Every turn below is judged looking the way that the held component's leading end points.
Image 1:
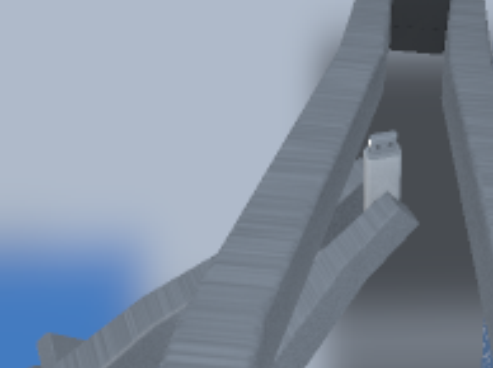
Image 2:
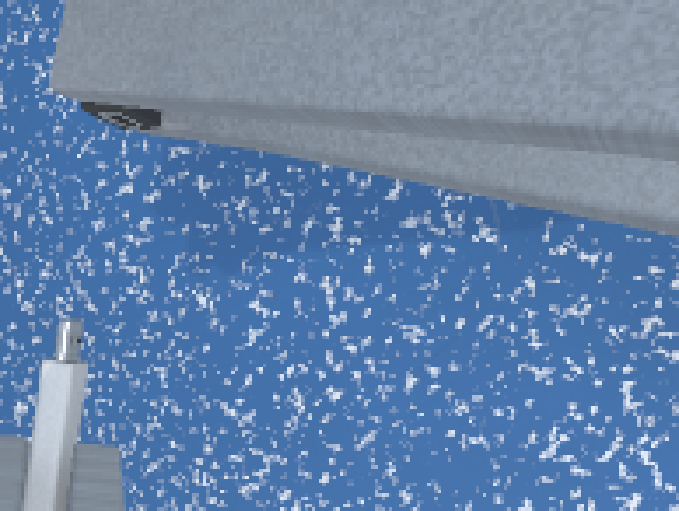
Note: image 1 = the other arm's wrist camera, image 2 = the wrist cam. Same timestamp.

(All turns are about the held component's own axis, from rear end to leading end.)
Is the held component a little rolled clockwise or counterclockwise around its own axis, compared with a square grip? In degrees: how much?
17° counterclockwise
